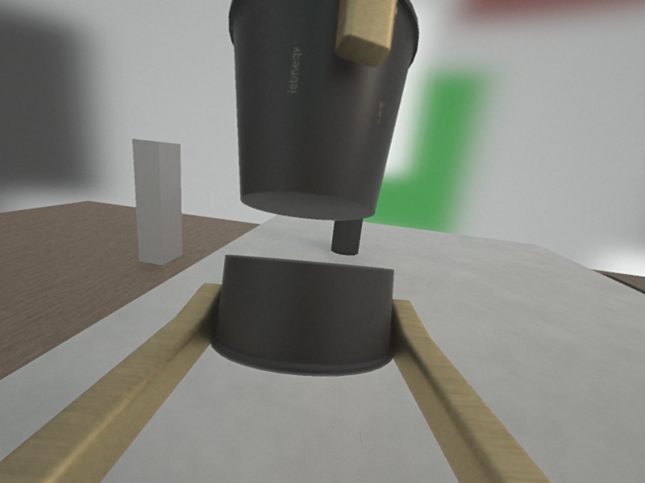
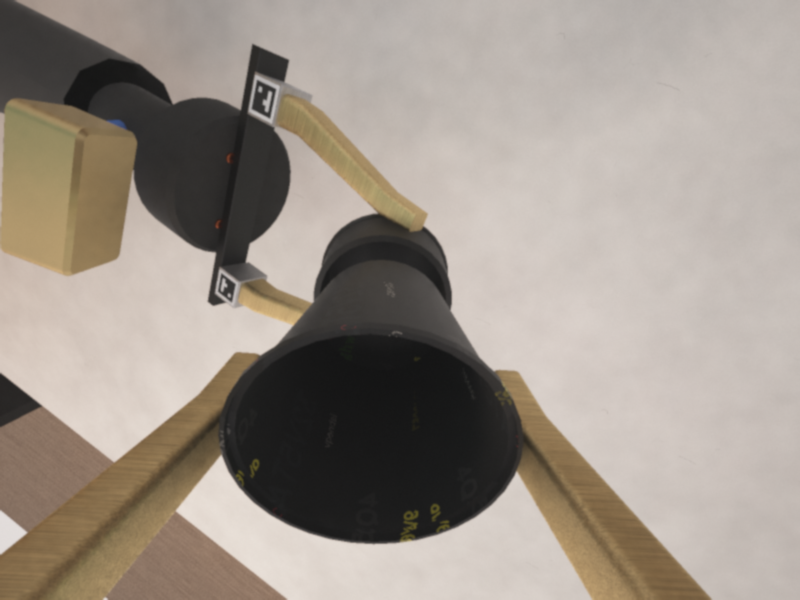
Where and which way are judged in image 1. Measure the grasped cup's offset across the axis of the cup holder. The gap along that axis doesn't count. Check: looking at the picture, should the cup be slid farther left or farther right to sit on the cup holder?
Farther right
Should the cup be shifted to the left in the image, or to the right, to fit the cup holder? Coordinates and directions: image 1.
It should be shifted to the right.
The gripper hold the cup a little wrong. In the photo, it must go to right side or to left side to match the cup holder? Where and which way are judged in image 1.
Right side
